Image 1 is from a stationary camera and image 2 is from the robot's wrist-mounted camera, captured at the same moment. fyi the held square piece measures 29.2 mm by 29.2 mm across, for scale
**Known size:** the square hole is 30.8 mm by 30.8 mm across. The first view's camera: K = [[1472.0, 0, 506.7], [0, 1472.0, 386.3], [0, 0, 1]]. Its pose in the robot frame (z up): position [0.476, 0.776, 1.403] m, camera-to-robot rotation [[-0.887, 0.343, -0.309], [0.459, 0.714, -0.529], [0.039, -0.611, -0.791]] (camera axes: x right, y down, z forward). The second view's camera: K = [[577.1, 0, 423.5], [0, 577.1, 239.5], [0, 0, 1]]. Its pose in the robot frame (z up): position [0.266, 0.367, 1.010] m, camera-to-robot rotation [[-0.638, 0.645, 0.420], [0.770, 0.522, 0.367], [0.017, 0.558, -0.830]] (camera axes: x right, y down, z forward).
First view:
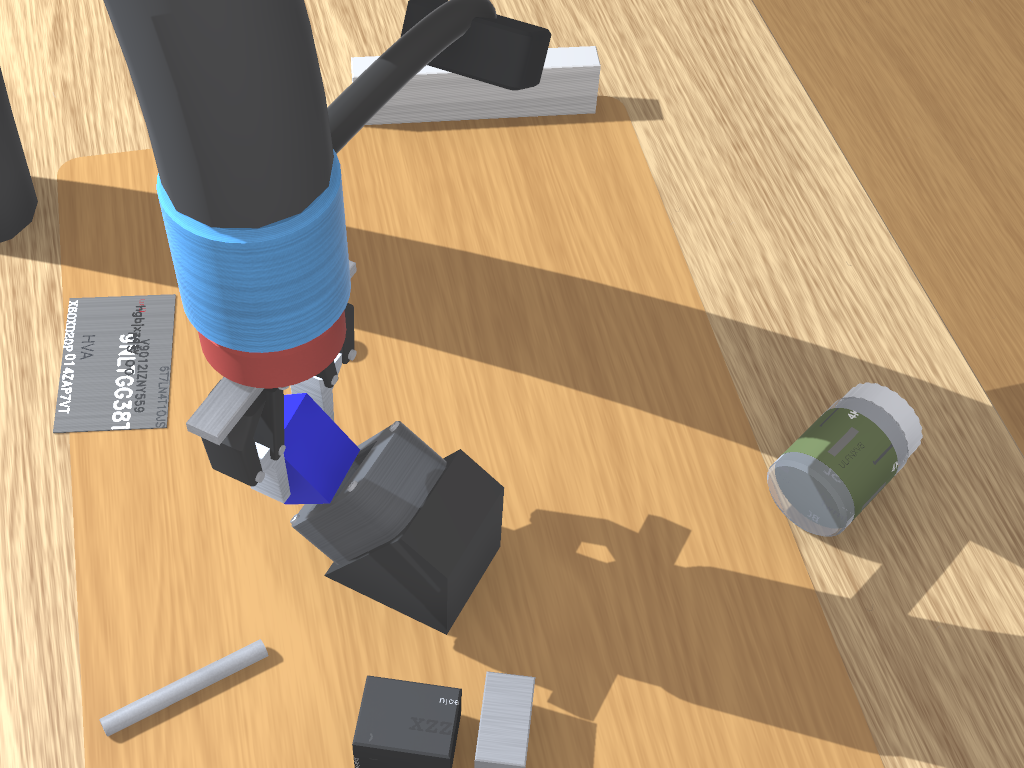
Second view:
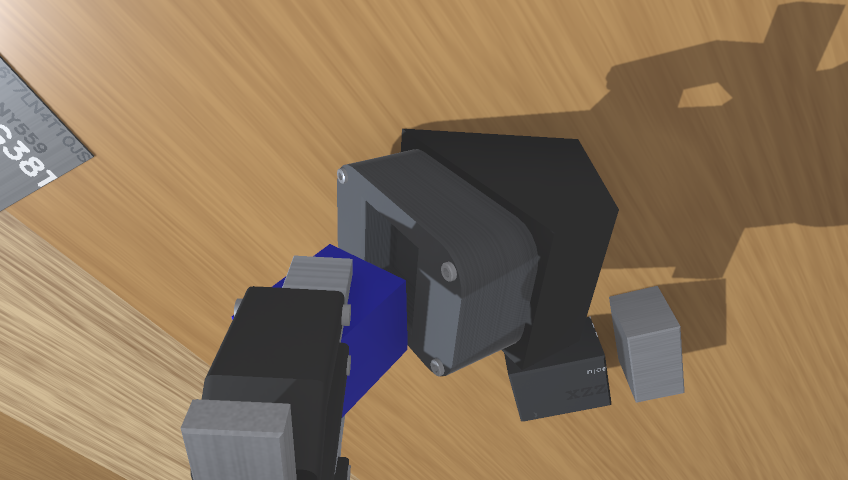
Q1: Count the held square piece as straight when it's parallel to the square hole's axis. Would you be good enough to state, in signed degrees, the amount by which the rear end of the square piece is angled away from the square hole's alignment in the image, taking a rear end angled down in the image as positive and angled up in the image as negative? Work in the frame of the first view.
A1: -4°
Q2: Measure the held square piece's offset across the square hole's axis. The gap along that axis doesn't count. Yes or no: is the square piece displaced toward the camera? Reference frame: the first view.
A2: Yes
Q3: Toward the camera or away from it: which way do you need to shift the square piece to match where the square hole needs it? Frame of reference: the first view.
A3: Away
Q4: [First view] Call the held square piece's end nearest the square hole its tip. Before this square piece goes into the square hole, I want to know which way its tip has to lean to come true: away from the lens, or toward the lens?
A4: Toward the lens
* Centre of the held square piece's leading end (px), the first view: (322, 477)
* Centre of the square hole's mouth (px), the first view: (342, 476)
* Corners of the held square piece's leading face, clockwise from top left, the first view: (315, 452), (360, 449), (329, 503), (285, 504)
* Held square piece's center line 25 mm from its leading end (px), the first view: (287, 441)
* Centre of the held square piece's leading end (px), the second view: (369, 297)
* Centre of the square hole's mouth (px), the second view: (386, 265)
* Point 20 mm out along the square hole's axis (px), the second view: (328, 284)
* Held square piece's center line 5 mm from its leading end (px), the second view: (358, 306)
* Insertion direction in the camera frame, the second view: [0.83, -0.26, 0.50]
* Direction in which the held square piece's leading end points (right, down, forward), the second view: [0.58, -0.50, 0.64]
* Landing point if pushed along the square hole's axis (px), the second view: (390, 289)
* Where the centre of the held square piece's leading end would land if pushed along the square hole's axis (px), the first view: (335, 488)
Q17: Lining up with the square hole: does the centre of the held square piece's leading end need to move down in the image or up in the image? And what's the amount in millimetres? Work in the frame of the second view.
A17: Up, 7.8 mm
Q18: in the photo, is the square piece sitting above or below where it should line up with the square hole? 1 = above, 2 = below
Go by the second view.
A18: 2
